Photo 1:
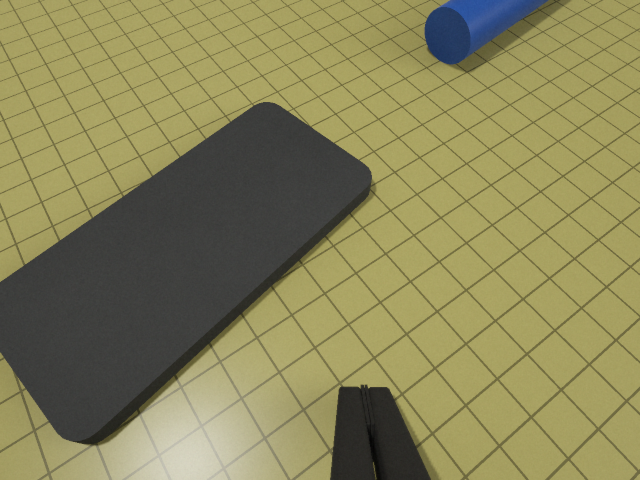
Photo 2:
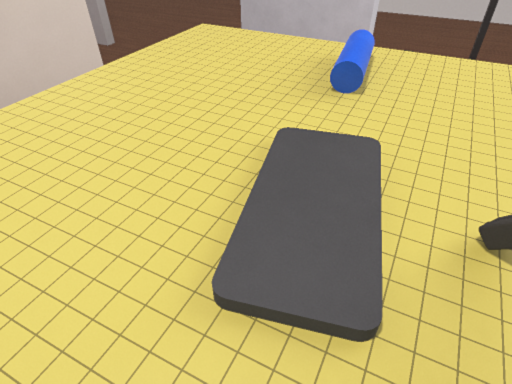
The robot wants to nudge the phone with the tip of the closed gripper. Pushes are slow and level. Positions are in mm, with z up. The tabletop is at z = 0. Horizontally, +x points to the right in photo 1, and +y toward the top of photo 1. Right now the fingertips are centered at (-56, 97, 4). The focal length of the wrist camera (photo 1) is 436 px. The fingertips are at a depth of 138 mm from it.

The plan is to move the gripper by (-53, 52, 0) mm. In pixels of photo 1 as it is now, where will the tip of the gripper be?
(216, 257)

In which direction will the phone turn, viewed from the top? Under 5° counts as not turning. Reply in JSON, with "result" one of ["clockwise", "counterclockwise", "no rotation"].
{"result": "no rotation"}
